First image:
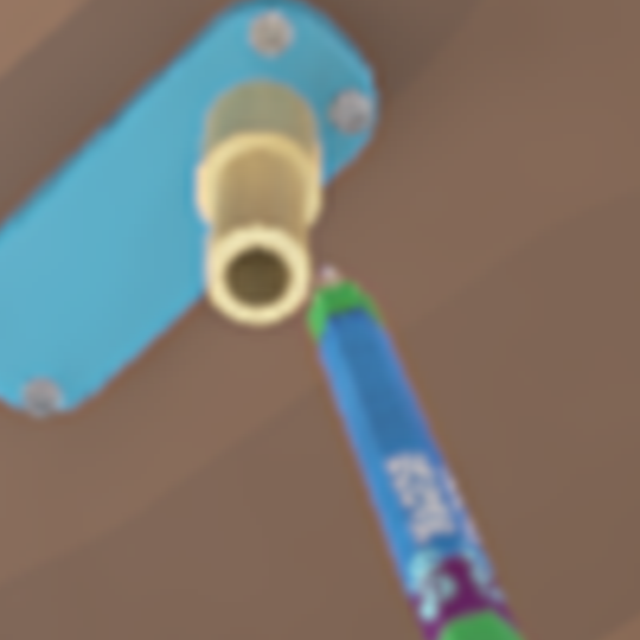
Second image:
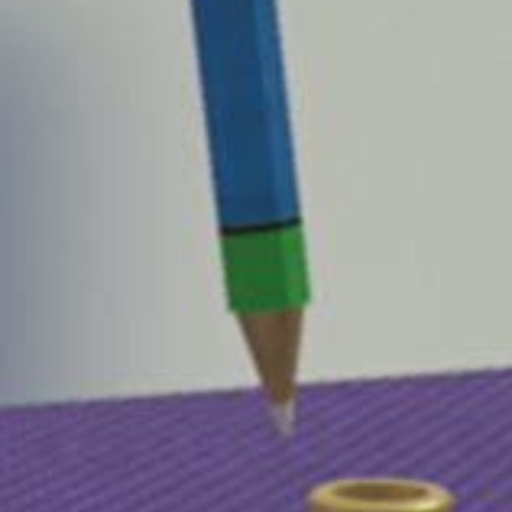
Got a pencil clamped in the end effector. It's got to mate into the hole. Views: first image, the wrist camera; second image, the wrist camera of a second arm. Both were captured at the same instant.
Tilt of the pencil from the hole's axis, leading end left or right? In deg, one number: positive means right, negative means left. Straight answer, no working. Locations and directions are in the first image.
-8
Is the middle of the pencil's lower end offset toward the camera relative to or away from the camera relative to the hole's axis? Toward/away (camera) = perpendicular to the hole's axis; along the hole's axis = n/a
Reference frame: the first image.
toward
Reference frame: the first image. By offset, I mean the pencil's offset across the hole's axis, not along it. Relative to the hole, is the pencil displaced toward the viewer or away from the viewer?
Toward the viewer
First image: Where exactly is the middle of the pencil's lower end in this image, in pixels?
(323, 269)
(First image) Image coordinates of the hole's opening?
(257, 277)
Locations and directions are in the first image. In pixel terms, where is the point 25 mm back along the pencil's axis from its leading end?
(363, 368)
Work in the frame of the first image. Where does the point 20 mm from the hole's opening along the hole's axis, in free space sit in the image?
(256, 353)
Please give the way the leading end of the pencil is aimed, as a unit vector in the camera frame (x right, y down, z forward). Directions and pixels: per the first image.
[-0.16, -0.28, 0.95]
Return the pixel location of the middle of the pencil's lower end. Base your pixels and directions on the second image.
(285, 433)
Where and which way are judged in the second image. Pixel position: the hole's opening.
(380, 492)
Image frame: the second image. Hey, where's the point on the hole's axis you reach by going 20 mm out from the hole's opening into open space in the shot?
(385, 256)
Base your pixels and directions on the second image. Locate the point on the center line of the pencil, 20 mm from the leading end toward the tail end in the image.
(256, 196)
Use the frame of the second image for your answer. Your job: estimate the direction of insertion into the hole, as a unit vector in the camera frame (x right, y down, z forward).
[0.01, 0.96, 0.27]
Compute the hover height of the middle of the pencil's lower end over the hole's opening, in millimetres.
5 mm
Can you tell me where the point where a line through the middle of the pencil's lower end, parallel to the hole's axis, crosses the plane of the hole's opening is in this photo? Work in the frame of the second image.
(284, 494)
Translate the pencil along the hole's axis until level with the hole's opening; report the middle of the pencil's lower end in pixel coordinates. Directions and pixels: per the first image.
(322, 251)
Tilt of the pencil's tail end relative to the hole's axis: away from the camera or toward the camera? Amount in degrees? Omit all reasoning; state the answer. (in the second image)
away, 2 degrees
